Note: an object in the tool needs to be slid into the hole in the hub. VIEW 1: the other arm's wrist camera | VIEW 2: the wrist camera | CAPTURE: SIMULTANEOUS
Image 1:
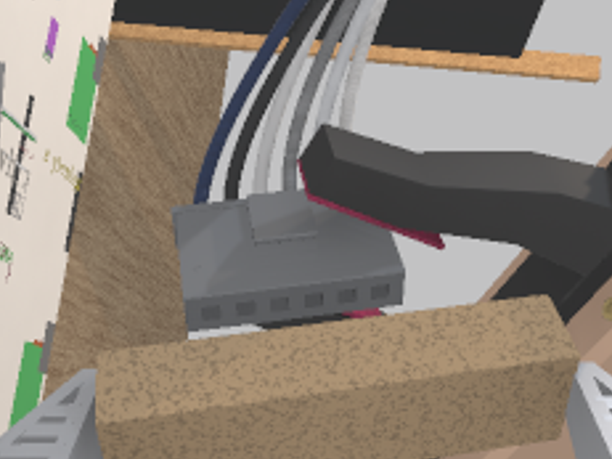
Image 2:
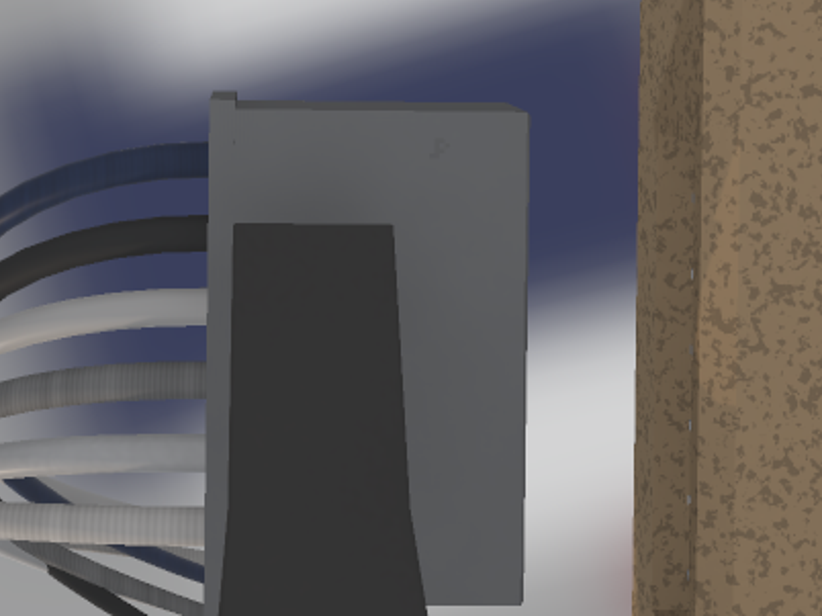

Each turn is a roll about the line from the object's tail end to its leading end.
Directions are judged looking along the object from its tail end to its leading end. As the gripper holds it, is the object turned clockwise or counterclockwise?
Clockwise
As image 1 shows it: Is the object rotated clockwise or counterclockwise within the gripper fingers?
Counterclockwise
